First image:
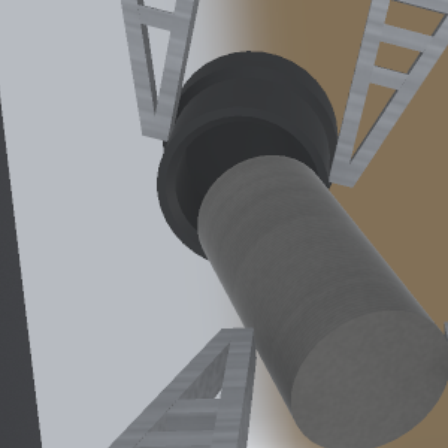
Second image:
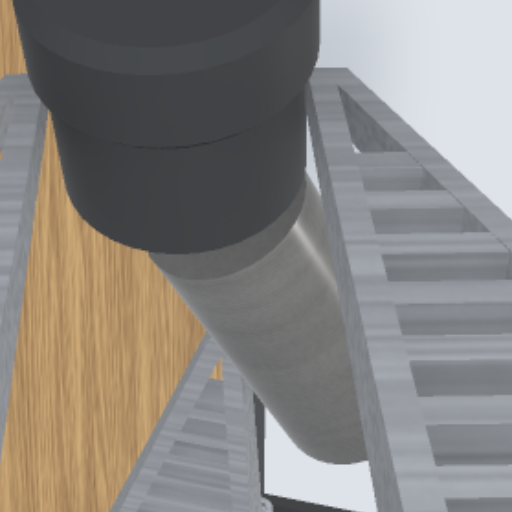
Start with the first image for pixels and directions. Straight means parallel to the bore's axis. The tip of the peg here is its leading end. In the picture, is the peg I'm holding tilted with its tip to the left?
Yes
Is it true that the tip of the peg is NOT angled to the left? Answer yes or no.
no
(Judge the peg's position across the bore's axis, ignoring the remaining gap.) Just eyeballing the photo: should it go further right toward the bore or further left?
It should go further left.
